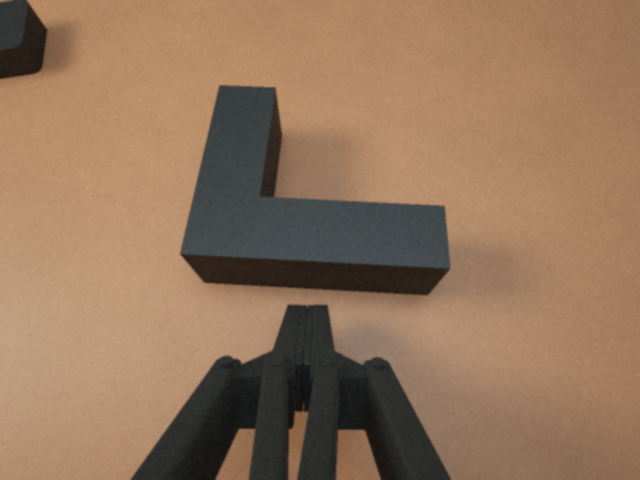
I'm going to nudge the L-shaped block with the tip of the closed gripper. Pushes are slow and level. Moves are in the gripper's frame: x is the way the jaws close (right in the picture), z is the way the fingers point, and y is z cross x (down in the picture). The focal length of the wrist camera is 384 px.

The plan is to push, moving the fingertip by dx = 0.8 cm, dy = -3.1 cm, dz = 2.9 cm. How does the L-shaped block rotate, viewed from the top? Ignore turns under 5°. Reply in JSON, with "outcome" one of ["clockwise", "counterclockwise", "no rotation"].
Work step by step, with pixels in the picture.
The push goes from [307, 324] to [327, 232].
In the picture, it goes mostly up.
The center of mass is at [287, 212].
The push's line passes right of the center of mass.
Pushing up, right of the center of mass, turns it counterclockwise.
Answer: {"outcome": "counterclockwise"}

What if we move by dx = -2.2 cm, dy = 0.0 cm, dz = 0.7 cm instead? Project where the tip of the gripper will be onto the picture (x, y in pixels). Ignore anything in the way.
[256, 316]

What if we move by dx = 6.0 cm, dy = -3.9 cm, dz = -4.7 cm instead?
[526, 283]

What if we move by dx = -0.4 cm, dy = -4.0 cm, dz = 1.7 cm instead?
[298, 220]
